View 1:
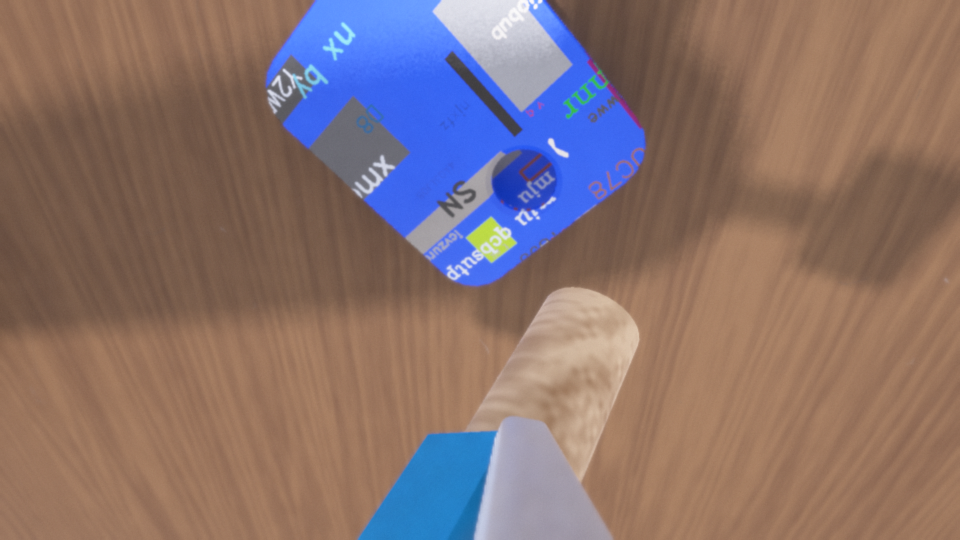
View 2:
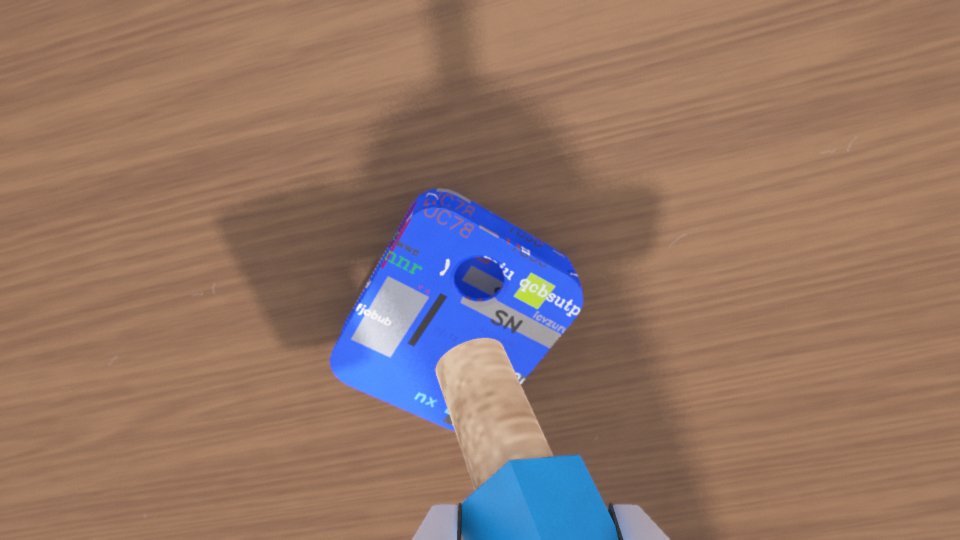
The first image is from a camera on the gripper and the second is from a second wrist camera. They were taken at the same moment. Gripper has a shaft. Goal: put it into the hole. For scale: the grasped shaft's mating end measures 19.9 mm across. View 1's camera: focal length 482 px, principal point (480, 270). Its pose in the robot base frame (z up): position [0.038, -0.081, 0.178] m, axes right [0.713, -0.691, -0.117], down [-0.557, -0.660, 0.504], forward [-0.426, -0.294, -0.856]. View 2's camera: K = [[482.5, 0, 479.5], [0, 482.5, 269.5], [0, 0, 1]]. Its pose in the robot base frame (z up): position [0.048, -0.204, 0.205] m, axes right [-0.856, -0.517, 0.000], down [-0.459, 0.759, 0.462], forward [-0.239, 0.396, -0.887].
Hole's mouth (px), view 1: (523, 183)
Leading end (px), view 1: (589, 324)
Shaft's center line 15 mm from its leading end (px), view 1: (559, 382)
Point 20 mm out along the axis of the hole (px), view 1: (520, 207)
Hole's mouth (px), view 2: (479, 281)
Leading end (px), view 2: (470, 360)
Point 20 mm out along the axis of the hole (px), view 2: (479, 306)
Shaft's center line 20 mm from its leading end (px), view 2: (495, 426)
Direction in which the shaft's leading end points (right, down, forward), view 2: [-0.33, -0.69, 0.64]
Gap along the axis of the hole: 73.9 mm
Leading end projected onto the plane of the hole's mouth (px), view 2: (473, 247)
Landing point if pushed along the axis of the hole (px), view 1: (572, 190)

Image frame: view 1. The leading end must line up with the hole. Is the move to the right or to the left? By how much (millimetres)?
15.9 mm left

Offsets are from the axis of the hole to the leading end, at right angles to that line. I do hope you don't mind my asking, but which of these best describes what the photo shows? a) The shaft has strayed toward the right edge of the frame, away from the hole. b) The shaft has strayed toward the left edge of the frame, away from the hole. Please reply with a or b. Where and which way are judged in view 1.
a

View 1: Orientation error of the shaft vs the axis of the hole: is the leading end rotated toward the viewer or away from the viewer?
Toward

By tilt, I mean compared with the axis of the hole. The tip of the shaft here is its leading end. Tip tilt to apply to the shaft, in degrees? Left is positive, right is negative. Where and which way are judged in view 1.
+24.3°

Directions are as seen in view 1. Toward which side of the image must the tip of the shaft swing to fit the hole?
Left

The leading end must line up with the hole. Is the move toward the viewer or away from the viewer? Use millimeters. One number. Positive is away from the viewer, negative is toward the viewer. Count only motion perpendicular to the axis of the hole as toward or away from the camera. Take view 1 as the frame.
-3.0

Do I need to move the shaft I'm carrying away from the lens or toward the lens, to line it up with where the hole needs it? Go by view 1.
I need to move it toward the lens.

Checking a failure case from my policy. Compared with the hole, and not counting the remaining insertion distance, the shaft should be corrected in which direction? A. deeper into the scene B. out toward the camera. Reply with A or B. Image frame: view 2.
A

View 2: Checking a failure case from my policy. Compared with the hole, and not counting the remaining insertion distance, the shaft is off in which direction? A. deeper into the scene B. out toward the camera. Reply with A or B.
B
